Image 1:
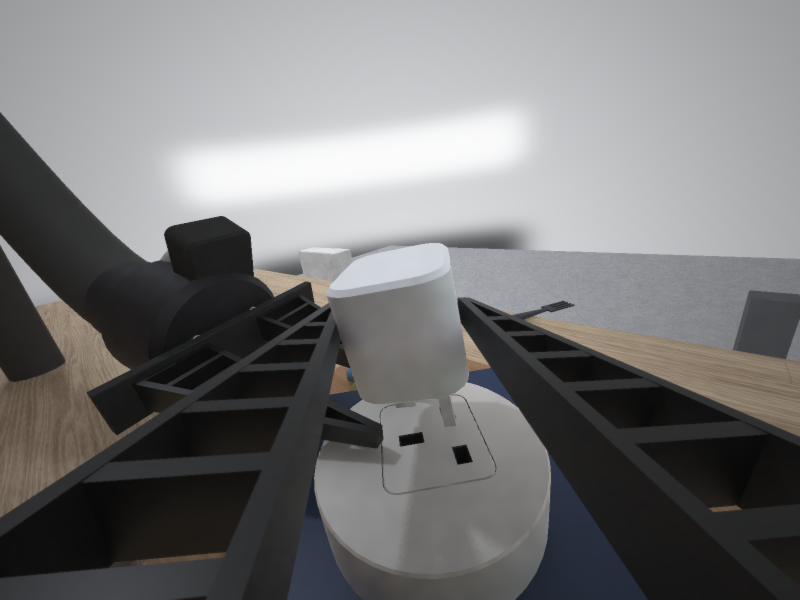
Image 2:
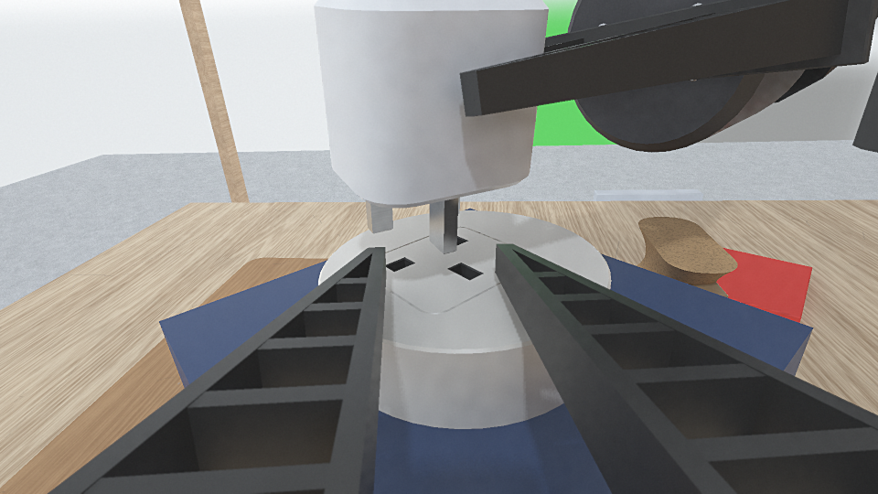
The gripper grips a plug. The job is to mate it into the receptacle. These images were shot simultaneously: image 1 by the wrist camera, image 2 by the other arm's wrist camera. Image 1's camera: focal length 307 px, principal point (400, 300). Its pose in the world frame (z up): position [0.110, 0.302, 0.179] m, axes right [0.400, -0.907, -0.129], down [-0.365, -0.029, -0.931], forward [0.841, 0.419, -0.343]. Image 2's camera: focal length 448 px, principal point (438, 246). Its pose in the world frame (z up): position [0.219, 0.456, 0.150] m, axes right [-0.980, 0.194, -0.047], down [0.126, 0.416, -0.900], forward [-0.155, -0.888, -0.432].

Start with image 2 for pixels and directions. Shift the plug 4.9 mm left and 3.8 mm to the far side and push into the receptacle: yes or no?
No. That move goes the wrong way. Tilt the plug's rear end 3 degrees left and 4 degrees to the far side, pivoting on its leading end. Roll it 12 degrees counterclockwise, as seen from its rear end. Move the plug 4.9 mm right and 3.8 mm to the far side. Then guide it straight in.
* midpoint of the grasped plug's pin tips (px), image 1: (425, 402)
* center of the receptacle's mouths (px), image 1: (430, 435)
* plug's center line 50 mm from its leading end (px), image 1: (396, 285)
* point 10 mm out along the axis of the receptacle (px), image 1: (427, 415)
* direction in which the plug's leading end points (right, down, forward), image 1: [0.22, 0.91, 0.34]
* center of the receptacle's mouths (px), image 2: (448, 262)
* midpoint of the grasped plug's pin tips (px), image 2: (429, 235)
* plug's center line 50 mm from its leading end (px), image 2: (429, 39)
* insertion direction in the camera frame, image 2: [0.05, 0.90, 0.43]
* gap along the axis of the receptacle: 10.9 mm
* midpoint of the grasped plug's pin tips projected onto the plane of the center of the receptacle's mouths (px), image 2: (431, 269)
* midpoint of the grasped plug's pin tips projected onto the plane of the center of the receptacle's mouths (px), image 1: (427, 424)

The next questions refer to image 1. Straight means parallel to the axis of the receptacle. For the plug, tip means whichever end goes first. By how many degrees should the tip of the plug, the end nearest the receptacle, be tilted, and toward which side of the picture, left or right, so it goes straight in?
5° to the left

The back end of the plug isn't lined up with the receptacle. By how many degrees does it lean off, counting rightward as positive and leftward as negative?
-5°
